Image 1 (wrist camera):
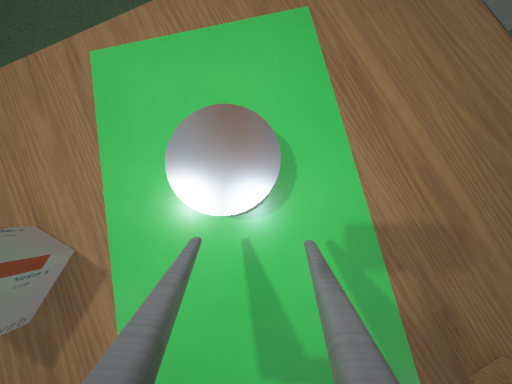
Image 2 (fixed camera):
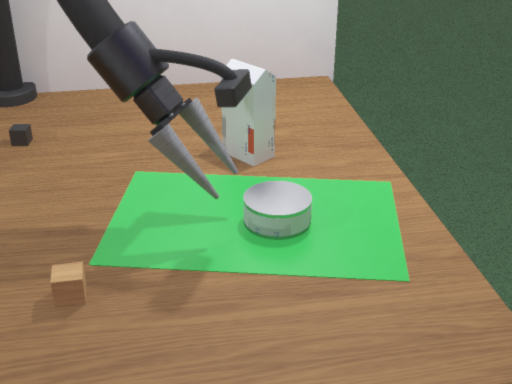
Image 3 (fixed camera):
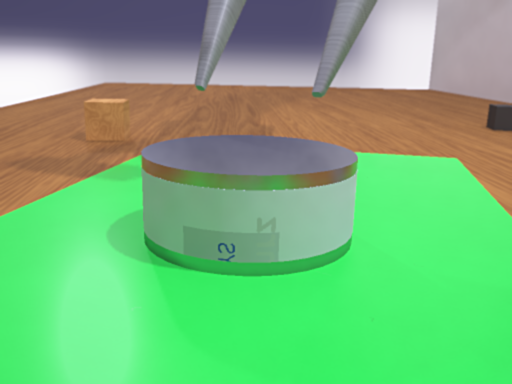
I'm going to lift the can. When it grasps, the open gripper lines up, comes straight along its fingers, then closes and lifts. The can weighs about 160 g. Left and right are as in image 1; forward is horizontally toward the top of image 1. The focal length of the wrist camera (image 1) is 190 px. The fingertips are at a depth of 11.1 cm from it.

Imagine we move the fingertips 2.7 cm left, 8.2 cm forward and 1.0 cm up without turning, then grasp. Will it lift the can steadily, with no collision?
No

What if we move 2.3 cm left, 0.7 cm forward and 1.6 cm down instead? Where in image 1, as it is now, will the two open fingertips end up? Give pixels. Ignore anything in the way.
[176, 226] and [264, 228]

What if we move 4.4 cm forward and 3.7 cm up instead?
[179, 144] and [320, 146]

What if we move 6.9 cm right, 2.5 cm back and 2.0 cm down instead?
[312, 275] and [403, 278]

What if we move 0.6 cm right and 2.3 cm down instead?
[219, 236] and [305, 238]
